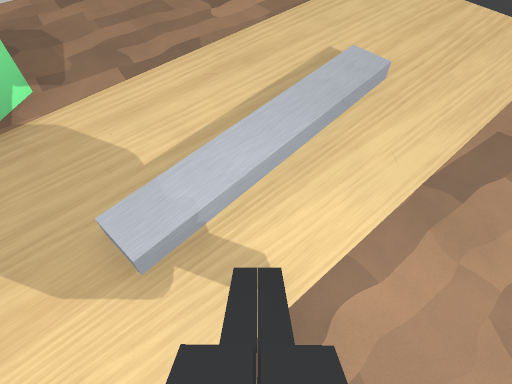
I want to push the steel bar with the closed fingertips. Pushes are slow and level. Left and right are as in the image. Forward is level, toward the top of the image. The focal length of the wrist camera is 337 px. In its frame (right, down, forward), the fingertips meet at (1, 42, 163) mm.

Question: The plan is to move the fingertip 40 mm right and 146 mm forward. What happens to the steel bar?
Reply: It slides, and turns counterclockwise by about 10° (seen from above).

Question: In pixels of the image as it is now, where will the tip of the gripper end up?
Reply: (311, 92)
